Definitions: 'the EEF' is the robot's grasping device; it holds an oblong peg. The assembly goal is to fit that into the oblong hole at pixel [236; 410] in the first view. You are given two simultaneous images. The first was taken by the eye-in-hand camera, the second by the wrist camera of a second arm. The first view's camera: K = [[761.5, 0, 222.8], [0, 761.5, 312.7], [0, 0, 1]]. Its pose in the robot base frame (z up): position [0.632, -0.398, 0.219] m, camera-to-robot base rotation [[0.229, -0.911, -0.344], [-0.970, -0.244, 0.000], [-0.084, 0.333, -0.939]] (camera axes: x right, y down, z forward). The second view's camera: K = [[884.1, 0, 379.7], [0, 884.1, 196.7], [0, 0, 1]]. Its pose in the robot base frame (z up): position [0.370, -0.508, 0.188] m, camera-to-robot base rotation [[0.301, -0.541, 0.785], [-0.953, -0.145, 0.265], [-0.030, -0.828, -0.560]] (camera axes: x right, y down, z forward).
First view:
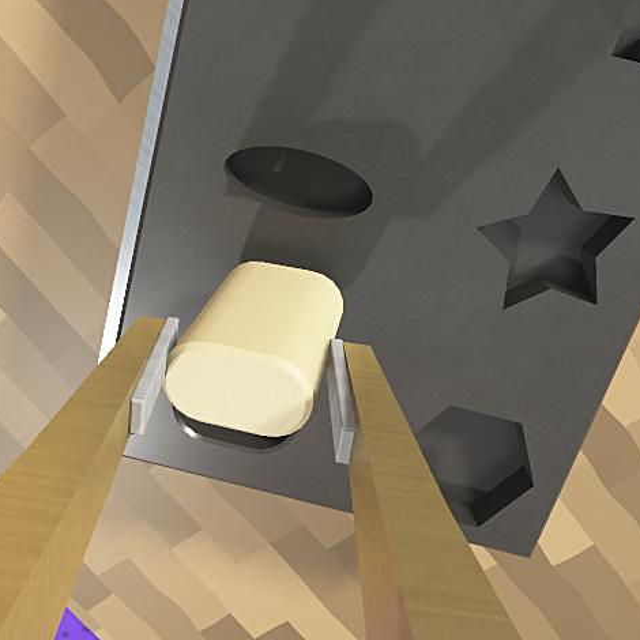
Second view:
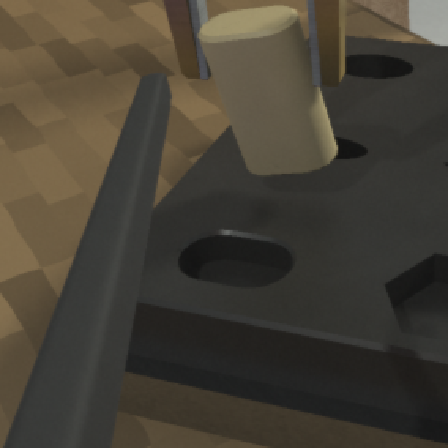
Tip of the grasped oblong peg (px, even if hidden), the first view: [282, 298]
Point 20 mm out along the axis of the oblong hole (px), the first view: [230, 448]
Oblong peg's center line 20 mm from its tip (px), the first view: [265, 332]
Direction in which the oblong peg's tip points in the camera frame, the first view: [0.26, -0.38, 0.89]
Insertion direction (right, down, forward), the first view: [0.08, -0.33, 0.94]
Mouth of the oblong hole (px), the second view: [234, 257]
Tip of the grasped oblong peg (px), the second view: [292, 160]
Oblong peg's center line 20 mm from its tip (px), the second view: [273, 103]
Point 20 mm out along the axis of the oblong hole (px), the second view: [225, 197]
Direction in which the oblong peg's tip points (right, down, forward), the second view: [0.21, 0.78, 0.59]
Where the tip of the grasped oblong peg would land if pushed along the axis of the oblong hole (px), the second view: [295, 188]
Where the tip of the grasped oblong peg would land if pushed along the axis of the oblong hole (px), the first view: [283, 285]
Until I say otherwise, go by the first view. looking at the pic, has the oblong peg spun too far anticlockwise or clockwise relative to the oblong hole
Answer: anticlockwise
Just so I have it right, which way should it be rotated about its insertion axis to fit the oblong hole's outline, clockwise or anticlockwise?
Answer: Clockwise
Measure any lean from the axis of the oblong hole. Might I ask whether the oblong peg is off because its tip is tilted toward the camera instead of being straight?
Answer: Yes
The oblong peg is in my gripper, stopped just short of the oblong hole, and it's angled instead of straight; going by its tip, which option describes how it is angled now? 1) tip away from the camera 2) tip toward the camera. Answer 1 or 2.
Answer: 2
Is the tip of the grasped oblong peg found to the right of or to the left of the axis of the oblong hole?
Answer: Right
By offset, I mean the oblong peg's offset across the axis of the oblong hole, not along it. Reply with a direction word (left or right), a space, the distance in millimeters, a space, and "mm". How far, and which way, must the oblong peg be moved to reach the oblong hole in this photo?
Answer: left 8.6 mm
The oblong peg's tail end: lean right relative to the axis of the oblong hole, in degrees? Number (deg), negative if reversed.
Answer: -10
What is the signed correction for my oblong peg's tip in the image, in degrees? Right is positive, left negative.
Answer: -10°
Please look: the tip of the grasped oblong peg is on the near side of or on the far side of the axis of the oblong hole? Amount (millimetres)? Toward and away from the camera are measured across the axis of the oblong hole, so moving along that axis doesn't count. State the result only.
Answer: 35.8 mm to the near side
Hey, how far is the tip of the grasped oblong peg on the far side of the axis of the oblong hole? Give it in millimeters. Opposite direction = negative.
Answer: -35.8
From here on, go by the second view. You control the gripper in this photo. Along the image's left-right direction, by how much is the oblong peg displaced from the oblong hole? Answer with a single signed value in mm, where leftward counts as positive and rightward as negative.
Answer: -19.8 mm
